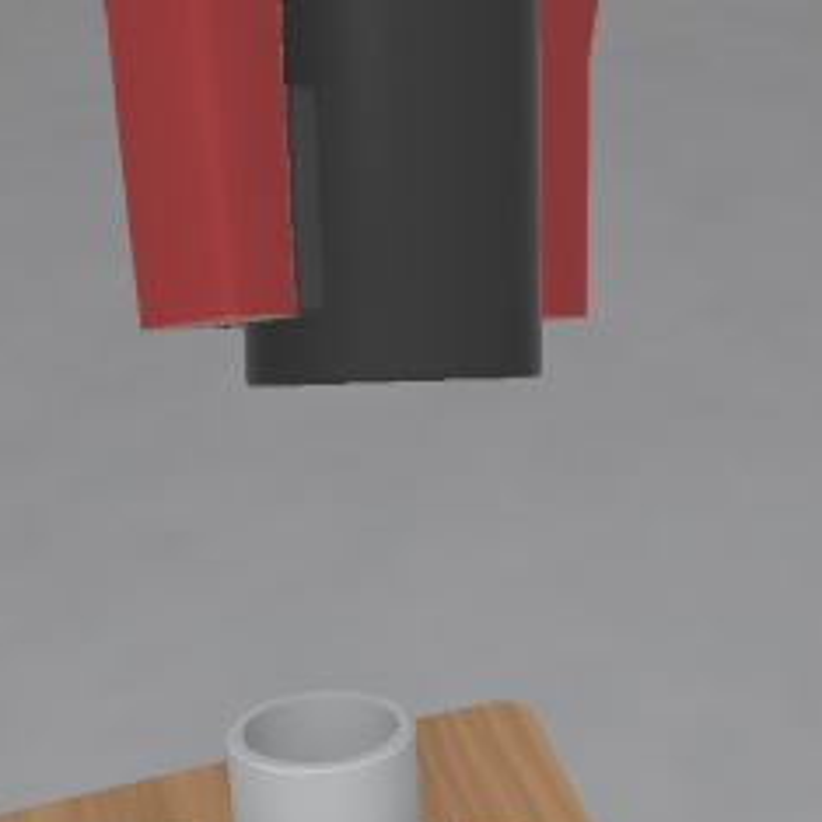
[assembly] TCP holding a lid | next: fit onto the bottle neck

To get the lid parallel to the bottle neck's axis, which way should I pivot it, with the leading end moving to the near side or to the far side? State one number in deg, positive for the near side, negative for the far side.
-13.1
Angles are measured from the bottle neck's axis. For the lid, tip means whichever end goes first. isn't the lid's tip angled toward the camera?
yes
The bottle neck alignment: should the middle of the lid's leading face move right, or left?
Left
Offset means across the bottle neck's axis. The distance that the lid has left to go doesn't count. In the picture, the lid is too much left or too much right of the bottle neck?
Too much right
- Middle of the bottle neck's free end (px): (320, 728)
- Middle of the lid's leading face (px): (394, 381)
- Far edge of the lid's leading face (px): (389, 380)
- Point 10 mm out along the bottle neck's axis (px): (311, 600)
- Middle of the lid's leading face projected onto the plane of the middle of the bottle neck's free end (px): (407, 721)
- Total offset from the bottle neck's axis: 6 mm
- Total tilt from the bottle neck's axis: 13.1 degrees
